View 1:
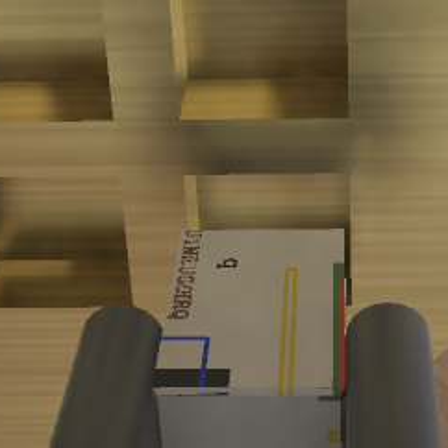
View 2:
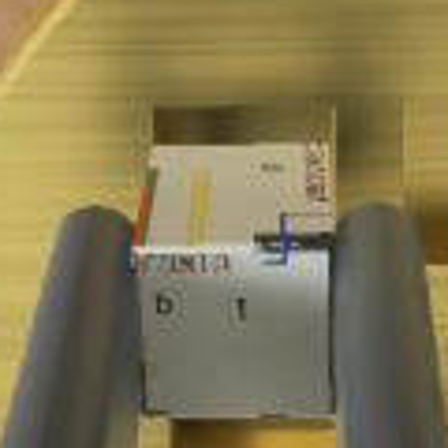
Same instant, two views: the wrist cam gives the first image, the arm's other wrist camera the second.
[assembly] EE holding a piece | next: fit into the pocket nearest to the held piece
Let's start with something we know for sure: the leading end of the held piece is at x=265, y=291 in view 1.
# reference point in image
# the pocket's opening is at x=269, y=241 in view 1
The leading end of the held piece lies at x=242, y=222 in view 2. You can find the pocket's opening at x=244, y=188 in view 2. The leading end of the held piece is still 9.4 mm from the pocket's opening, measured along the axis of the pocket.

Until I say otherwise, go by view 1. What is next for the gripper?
It's lined up and straight, so push it straight in.
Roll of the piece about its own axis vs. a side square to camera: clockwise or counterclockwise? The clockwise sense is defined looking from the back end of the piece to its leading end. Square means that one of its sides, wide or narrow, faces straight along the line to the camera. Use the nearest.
Counterclockwise
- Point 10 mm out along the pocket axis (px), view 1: x=265, y=294
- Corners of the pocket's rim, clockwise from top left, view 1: x=183, y=175, x=349, y=173, x=351, y=305, x=194, y=306
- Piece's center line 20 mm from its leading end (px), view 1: x=256, y=418
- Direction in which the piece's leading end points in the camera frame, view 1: [0.03, -0.41, 0.91]
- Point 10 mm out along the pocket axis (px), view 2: x=242, y=225
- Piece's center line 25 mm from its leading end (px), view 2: x=235, y=331
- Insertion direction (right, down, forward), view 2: [-0.02, -0.27, 0.96]
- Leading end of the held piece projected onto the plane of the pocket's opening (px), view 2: x=244, y=188
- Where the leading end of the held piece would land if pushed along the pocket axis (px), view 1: x=269, y=242
